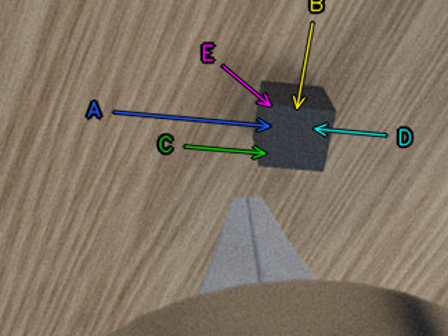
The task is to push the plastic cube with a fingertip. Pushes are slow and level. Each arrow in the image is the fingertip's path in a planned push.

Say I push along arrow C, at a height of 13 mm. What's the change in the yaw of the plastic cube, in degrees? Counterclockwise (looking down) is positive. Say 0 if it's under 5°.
18

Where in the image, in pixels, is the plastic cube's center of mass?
(291, 125)

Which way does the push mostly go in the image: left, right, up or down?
right
